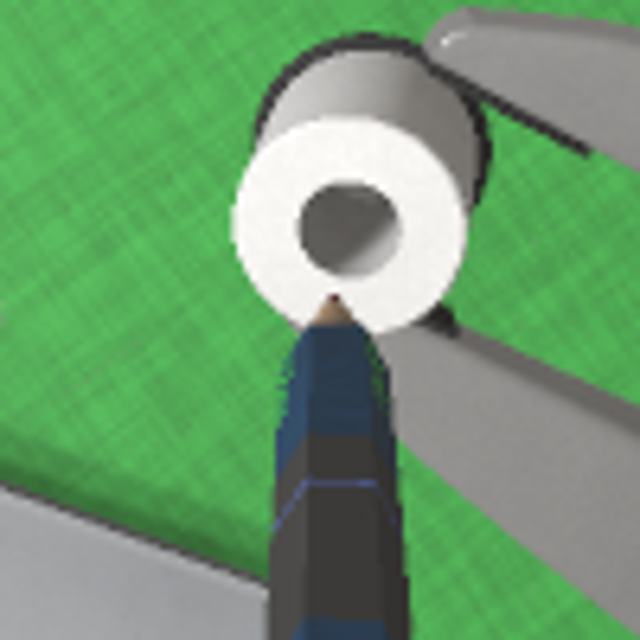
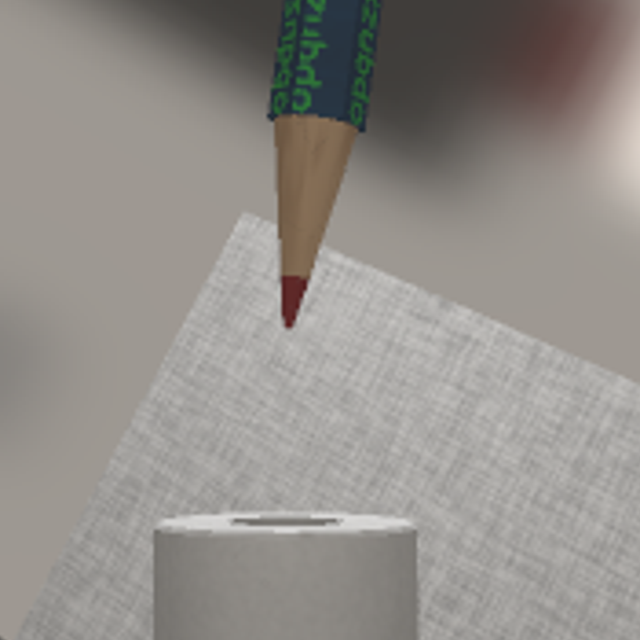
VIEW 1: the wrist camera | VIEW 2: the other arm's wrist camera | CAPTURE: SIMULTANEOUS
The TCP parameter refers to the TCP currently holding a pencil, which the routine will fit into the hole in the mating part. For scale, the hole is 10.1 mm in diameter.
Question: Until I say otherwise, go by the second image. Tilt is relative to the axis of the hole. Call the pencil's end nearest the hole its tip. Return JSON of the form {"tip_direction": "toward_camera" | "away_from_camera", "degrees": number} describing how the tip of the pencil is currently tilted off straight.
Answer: {"tip_direction": "away_from_camera", "degrees": 3}

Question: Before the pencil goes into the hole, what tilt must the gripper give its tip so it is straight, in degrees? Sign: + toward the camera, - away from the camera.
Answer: +3°

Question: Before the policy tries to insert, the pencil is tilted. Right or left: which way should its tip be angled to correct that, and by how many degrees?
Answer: Right, 8 degrees
